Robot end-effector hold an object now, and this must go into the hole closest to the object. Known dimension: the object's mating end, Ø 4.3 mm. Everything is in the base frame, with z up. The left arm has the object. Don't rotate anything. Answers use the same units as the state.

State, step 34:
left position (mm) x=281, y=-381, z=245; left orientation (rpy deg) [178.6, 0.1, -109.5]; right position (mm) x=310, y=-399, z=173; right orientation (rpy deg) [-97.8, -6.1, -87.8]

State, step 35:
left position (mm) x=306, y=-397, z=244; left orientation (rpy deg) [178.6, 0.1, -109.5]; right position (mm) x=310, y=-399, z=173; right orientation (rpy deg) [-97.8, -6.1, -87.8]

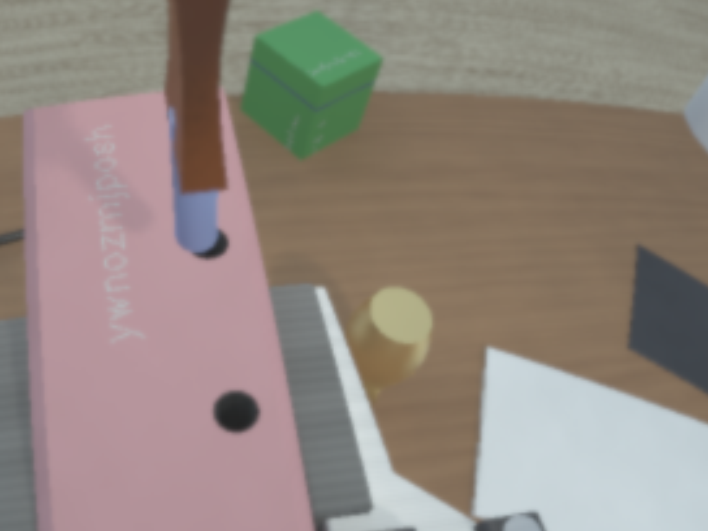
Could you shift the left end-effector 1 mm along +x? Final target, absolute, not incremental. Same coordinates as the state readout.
x=307, y=-397, z=244
